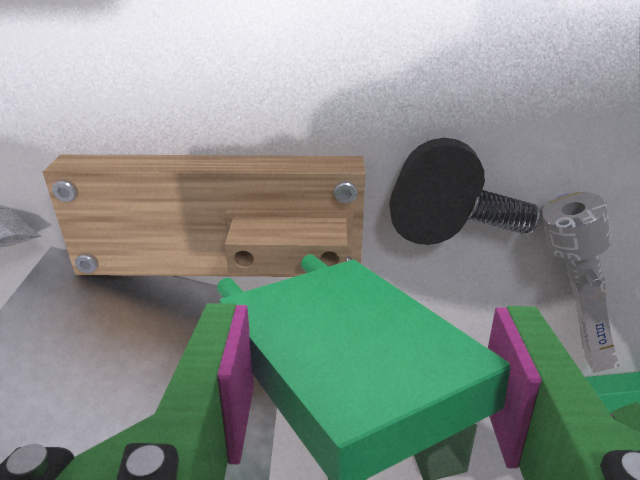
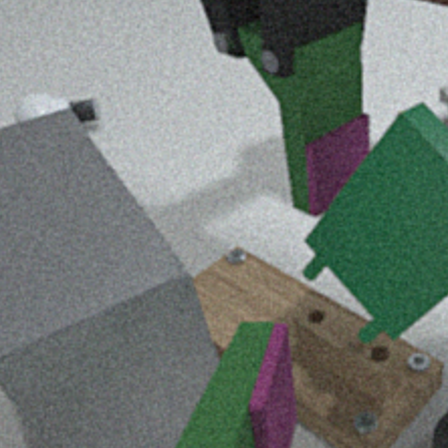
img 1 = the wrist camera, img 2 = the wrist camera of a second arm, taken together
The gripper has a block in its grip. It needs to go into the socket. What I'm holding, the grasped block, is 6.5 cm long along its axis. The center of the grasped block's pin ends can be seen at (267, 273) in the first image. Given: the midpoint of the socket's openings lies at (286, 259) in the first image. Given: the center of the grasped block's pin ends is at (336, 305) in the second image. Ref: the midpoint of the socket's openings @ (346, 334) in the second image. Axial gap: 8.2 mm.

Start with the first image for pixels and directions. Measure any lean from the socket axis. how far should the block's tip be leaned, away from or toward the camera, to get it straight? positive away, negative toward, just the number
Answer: -16°
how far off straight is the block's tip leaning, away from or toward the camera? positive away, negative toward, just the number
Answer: +16°
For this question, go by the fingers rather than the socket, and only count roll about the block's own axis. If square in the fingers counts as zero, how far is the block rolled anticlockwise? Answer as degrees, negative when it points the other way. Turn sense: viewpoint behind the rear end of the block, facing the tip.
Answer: 3
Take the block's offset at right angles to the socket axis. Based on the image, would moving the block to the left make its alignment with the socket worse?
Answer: Yes
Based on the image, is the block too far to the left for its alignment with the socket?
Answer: Yes
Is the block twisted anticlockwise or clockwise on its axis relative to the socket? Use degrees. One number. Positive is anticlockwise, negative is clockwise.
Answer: 0
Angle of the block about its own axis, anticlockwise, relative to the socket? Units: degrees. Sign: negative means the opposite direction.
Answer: 0
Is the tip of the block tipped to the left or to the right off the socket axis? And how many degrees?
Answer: 28° left
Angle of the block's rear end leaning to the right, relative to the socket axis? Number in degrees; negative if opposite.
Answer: 28
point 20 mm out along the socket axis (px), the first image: (280, 307)
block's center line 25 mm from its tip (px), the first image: (314, 315)
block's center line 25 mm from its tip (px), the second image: (378, 261)
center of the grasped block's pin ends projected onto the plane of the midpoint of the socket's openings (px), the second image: (338, 324)
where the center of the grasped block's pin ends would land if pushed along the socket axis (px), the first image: (271, 255)
